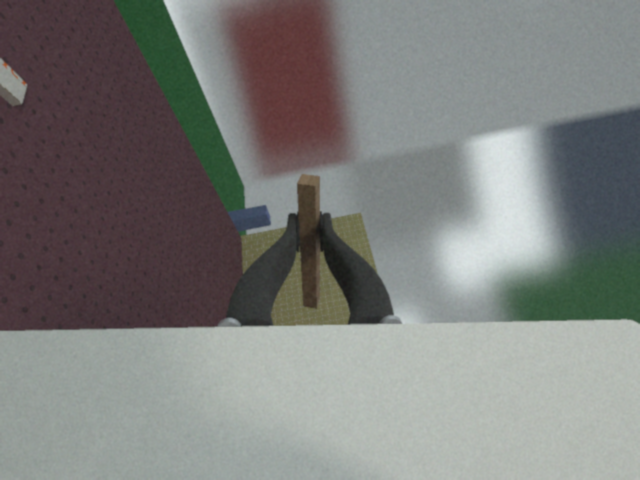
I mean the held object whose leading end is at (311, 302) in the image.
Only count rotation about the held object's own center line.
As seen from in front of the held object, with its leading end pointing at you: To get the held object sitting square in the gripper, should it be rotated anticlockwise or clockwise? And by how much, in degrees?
Clockwise, 15°
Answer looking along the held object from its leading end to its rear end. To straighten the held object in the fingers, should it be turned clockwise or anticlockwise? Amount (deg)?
Clockwise, 15°
